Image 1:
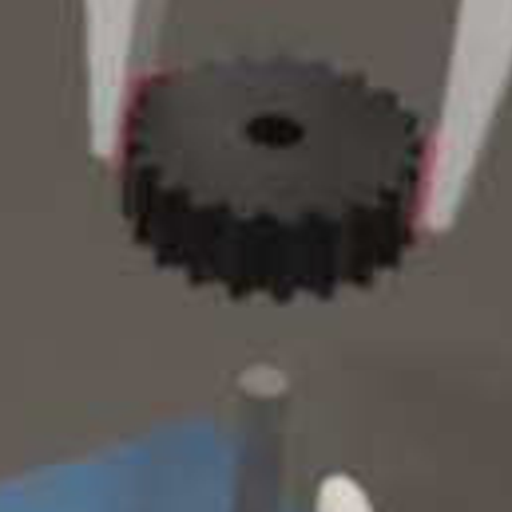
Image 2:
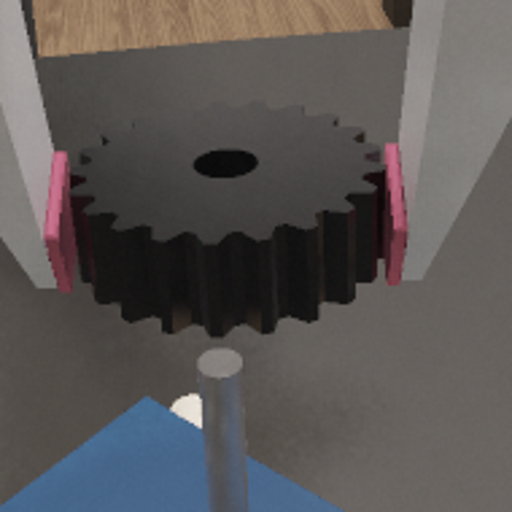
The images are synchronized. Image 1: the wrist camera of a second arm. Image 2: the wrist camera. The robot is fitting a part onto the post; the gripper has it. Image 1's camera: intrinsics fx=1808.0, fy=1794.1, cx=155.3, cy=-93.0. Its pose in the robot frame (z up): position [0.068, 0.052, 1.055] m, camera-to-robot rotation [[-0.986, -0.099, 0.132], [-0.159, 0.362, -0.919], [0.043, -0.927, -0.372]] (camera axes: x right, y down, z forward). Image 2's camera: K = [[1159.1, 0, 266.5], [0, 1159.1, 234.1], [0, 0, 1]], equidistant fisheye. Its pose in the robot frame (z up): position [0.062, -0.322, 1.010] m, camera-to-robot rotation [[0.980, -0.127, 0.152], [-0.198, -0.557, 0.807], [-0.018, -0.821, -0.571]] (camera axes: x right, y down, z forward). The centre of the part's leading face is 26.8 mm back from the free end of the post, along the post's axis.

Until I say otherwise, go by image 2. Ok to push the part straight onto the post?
No. Tilt the part's back end 5° towards the camera, pivoting on its lower end. Move the part 2.6 mm left and 5.8 mm away from the camera. Then slide it straight on.

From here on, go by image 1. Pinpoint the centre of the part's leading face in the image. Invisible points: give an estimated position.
[268, 209]

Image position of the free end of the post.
[264, 381]

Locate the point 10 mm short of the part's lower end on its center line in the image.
[272, 155]

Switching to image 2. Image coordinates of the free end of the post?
[220, 362]

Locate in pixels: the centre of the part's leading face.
[231, 250]

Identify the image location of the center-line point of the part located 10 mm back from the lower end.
[227, 190]

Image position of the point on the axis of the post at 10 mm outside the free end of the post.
[217, 315]

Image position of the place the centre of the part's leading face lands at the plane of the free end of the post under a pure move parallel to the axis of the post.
[237, 385]

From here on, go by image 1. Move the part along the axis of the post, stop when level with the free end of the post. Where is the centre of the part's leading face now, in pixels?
[257, 356]

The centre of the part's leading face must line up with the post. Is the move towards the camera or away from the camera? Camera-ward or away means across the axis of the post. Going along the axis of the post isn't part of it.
towards

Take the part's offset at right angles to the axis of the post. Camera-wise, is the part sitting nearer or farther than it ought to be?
farther
